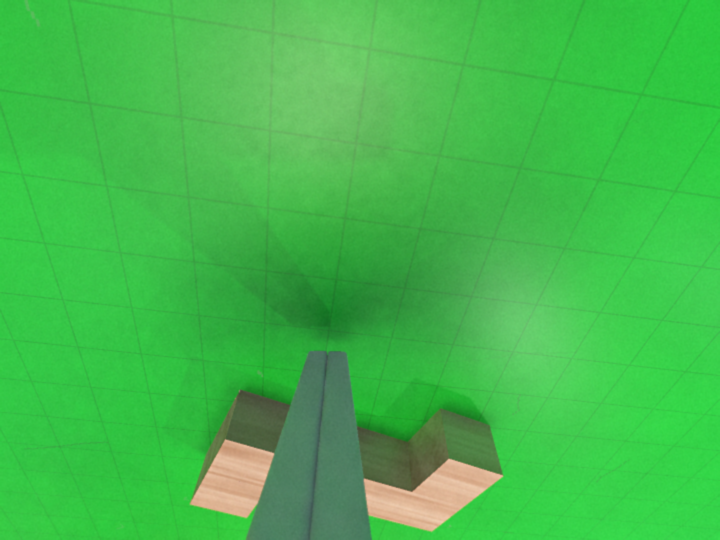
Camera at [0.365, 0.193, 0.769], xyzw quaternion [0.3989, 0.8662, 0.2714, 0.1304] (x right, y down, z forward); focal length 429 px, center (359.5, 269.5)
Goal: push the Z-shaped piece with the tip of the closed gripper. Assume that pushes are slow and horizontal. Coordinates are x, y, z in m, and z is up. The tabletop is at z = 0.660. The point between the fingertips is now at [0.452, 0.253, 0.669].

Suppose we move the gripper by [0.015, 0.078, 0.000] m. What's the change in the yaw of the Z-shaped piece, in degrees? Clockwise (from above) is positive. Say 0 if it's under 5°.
20

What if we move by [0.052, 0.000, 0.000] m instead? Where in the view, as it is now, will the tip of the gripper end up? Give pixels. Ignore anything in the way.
[245, 428]

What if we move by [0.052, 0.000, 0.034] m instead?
[221, 521]
